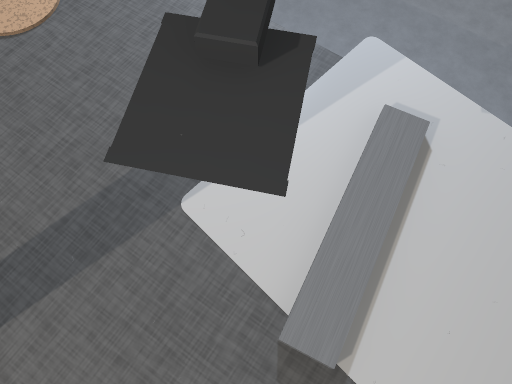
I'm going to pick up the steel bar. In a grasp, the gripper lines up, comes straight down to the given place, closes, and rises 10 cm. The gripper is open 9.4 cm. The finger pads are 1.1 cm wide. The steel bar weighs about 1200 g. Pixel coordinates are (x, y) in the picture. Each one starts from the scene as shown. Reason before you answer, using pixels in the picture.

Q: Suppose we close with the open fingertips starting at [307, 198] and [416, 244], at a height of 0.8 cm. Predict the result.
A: Way in: clear.
The fingers overlap it by 0.8 cm from their tips.
Width at the pads: 4.2 cm
Once gripped, the pads press on it head-on.
Weight: about 1200 g
Center of mass: [360, 221], 0.1 cm horizontally from the middle of where it's gripped
The pads can hold that.
Answer: It's held firmly, and lifts cleanly.

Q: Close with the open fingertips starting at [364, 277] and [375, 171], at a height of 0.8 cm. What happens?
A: Way in: a finger hits the steel bar at [370, 276].
Answer: A finger hits the steel bar on the way in.
